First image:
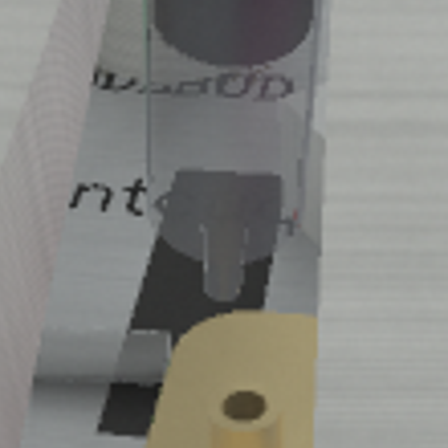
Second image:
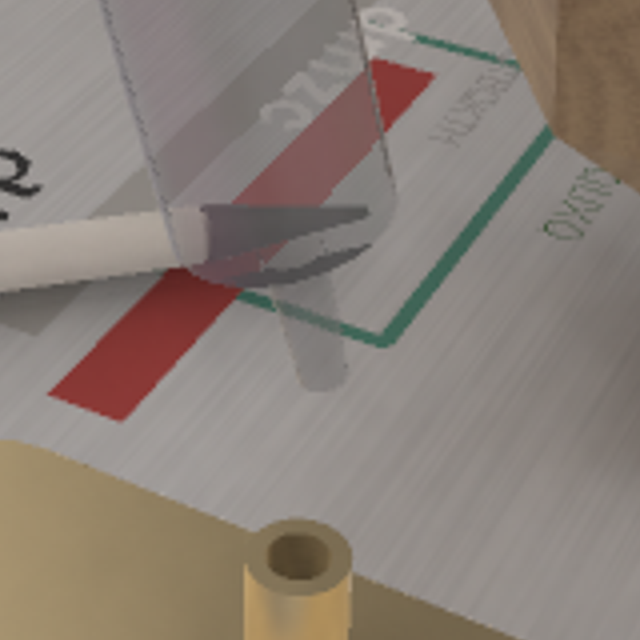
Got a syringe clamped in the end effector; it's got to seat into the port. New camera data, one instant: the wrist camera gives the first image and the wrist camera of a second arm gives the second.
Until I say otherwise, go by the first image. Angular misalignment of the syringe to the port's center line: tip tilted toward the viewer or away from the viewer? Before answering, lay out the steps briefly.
If it were straight, the syringe would be seen about 50° from end-on
It's seen about 37° from end-on
Its top leans 50 - 37 = 13° toward the viewer, so its tip points away from the viewer
So: Away
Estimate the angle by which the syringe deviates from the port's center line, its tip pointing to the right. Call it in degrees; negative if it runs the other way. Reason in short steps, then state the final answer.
Tip at [223, 288]
30 mm back along its center line: [228, 110]
If it were straight, that would be at [209, 70]
The difference has a component of 17.2 px to the right
At about 9.79 px/mm, that's 17.2 / 9.79 = 1.8 mm
Its top leans asin(1.8 / 30) = 3° that way, so its tip points to the left
So: -3
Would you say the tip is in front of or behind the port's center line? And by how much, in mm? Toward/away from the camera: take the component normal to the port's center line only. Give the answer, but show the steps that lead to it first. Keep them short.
The first image: tip at [223, 288], port at [244, 406]
The second image: tip at [323, 375], port at [298, 556]
Let g be the gap along the axis, d the offset away from the first image's camera, and s the offset to the right in the first image
s ≈ -1.5 mm
In the first image it looks 14.0 mm out along the axis: 0.71 g + 0.71 d = 14.0
In the second image it looks 1.5 mm across the axis (right is positive): 0.96 d - 0.27 s = 1.5
Solving: g = 18.6 mm, d = 1.1 mm
So: Behind, 1.1 mm
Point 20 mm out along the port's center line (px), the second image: [304, 370]
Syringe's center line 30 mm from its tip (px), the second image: [238, 42]
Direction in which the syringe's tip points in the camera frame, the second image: [0.22, 0.78, 0.59]
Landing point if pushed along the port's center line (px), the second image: [316, 547]
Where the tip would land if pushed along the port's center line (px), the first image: [231, 400]
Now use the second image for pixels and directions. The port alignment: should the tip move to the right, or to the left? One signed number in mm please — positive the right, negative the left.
-1.5
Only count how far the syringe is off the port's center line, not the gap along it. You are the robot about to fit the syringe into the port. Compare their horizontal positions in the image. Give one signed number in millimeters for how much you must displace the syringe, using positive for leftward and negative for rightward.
+1.5 mm
